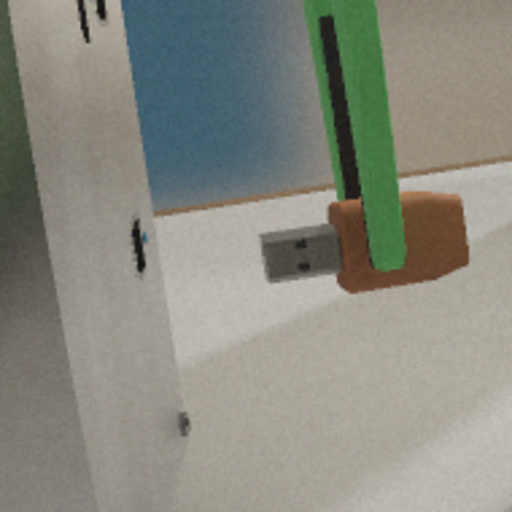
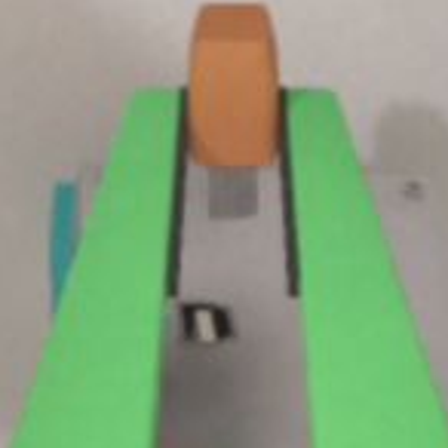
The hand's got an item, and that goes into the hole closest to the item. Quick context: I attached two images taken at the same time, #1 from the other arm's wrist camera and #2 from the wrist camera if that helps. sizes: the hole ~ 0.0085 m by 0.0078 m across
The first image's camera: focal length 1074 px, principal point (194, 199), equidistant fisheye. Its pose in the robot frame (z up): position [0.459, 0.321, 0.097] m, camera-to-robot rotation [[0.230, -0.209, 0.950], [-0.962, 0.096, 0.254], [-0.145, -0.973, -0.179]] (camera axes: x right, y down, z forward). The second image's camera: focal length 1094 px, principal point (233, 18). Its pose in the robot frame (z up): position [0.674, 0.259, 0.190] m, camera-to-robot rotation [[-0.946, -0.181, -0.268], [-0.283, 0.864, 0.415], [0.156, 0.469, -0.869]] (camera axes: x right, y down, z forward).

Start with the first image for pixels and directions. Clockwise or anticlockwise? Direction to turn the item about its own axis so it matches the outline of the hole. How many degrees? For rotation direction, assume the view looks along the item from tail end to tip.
9° anticlockwise
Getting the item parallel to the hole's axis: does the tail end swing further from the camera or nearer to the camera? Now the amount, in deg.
9° nearer
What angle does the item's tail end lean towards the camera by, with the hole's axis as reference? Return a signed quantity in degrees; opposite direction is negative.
-9
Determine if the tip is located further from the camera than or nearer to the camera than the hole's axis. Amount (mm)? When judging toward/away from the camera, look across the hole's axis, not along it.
1 mm nearer
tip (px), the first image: (264, 259)
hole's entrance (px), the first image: (137, 247)
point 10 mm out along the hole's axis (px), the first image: (197, 240)
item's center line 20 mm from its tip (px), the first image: (385, 240)
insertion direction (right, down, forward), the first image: [-0.98, 0.12, 0.13]
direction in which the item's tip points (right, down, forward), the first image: [-0.99, 0.15, -0.03]
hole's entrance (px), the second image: (206, 322)
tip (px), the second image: (233, 204)
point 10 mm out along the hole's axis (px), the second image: (216, 273)
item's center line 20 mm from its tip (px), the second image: (233, 95)
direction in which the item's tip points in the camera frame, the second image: [0.00, 0.88, 0.47]
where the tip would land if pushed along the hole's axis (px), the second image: (213, 304)
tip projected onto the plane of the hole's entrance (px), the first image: (140, 273)
